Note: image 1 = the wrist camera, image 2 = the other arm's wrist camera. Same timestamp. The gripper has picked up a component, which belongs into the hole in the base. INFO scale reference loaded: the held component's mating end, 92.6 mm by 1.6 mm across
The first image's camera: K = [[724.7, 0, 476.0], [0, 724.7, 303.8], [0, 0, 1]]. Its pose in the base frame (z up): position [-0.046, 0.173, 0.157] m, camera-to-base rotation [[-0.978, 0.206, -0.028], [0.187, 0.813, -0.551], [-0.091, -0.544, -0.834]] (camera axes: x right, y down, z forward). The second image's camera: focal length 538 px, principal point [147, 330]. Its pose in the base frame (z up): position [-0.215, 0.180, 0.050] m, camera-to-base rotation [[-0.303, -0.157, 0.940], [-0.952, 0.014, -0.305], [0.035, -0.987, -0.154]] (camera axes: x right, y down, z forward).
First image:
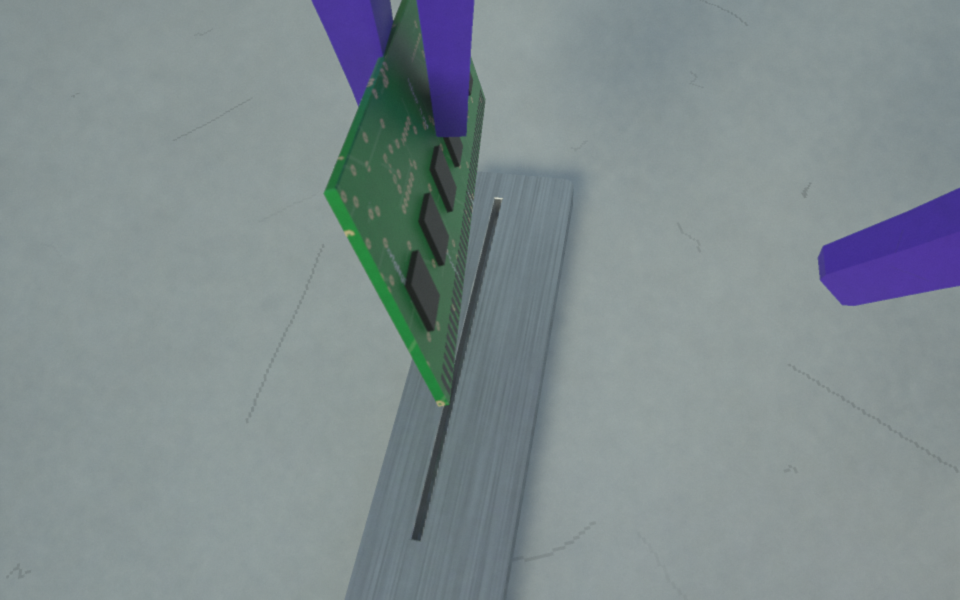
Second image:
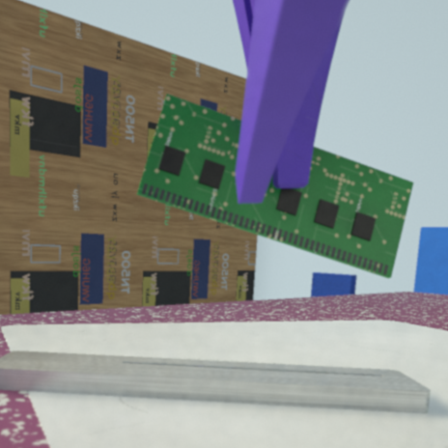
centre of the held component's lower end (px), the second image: [267, 237]
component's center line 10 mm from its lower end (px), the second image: [274, 210]
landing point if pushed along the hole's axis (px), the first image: [488, 341]
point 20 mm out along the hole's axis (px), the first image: [452, 299]
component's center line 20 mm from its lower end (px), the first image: [430, 119]
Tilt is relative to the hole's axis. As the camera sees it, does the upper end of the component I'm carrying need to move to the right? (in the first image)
Yes
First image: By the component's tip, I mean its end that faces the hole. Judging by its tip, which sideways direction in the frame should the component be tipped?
Left
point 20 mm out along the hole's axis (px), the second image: [254, 314]
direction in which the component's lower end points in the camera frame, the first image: [0.31, 0.72, 0.61]
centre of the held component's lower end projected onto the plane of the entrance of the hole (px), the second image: [258, 372]
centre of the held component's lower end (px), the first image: [468, 214]
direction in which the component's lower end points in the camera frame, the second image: [-0.27, 0.96, -0.11]
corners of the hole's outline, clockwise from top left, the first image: [493, 203], [500, 204], [422, 531], [413, 529]
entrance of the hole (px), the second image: [250, 368]
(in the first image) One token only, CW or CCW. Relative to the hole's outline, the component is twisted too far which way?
CCW
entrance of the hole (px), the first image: [462, 345]
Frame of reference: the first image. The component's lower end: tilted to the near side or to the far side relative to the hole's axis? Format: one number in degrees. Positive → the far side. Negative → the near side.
-18.0
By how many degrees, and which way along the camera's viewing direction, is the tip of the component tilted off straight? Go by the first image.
18.0° toward the camera
